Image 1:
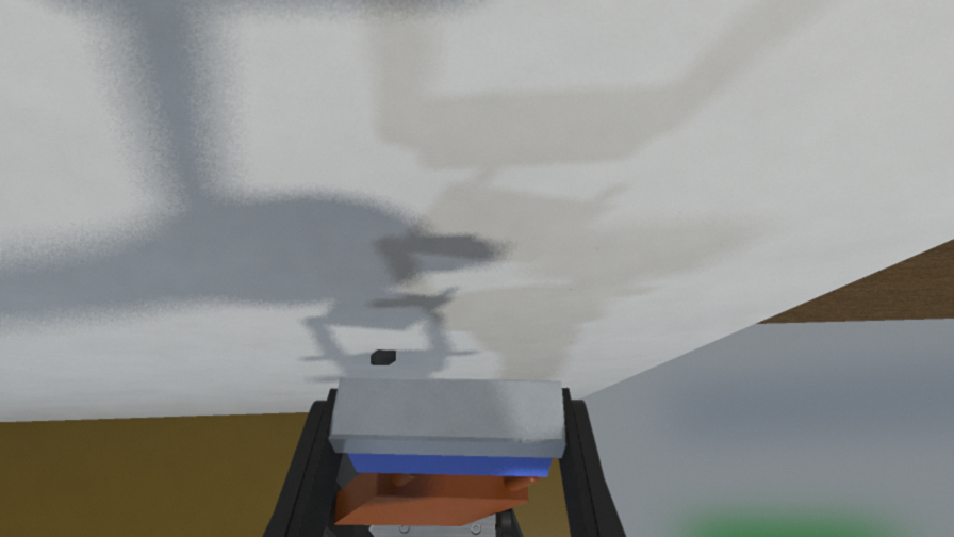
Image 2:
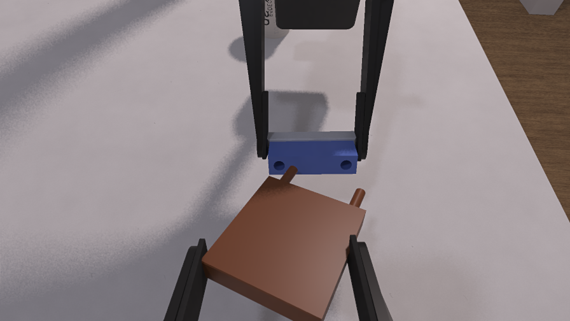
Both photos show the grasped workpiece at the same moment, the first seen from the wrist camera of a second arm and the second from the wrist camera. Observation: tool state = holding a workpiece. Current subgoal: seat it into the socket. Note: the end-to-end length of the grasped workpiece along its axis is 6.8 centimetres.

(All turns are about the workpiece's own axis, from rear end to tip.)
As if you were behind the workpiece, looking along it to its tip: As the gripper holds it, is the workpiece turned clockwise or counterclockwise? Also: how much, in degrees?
4.0° clockwise
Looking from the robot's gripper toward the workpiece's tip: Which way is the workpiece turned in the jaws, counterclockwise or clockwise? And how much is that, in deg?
4.0° clockwise
